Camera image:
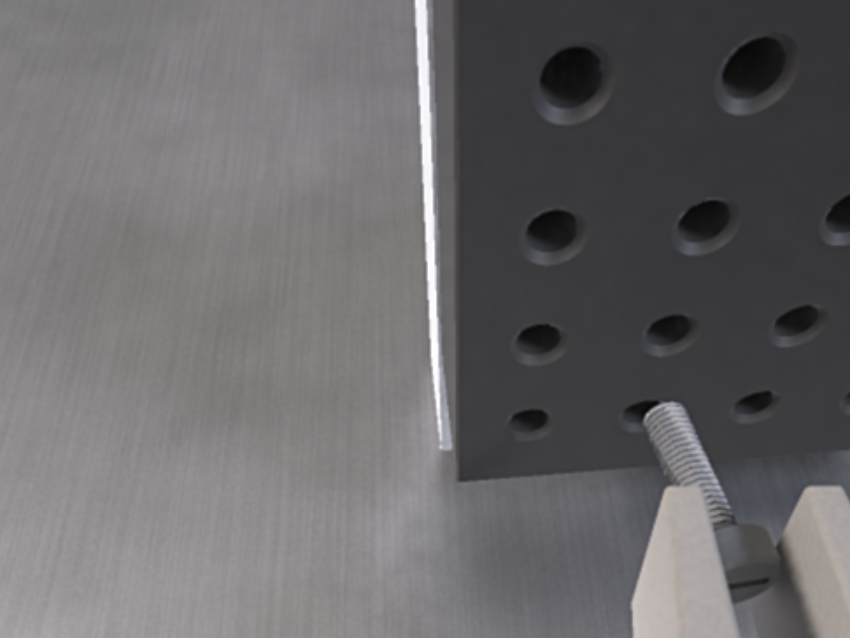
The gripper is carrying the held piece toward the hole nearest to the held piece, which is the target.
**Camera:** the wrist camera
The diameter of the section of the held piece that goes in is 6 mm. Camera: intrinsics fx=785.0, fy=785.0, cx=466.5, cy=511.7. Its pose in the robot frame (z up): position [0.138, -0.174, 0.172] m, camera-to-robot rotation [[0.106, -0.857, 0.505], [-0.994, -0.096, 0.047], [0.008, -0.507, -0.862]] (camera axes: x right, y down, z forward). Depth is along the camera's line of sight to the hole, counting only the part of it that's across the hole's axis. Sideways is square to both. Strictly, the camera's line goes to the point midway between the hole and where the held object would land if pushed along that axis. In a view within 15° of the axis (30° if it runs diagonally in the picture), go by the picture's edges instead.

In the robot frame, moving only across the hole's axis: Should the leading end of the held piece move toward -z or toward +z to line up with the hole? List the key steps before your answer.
Move to the right ≈ 3.9 mm, along [0.19, -0.90, 0.39]
Move further from the camera ≈ -1.7 mm, along [0.08, -0.38, -0.92]
z: 3.9 × 0.39 + -1.7 × -0.92 = 3.1 mm
Answer: +z

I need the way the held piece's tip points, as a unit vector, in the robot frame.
[0.96, 0.29, -0.07]

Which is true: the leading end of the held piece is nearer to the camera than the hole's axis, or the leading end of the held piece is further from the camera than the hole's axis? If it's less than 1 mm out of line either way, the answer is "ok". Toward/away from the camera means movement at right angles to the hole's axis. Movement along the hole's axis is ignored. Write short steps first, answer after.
Tip at (663, 416), hole at (670, 335)
Gap along the axis ≈ 11.8 mm
Pushed straight in, it lands at (645, 352)
Its miss has a component of 7.3 px further from the camera
Scale that way ≈ 4.39 px/mm
Offset = 7.3 / 4.39 = 1.7 mm
Answer: further

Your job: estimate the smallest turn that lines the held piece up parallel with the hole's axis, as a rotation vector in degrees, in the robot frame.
[1, -4, -5]

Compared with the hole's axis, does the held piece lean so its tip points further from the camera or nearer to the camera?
further

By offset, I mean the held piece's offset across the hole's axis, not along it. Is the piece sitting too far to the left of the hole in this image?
Yes

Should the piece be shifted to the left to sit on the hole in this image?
No
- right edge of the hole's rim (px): (692, 328)
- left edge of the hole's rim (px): (648, 343)
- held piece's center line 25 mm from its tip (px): (730, 569)
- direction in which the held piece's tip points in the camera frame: [-0.18, -0.81, 0.56]
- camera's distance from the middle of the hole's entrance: 11.9 cm
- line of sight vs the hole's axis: 51 deg
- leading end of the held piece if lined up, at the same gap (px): (690, 400)
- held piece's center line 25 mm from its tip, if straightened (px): (710, 578)
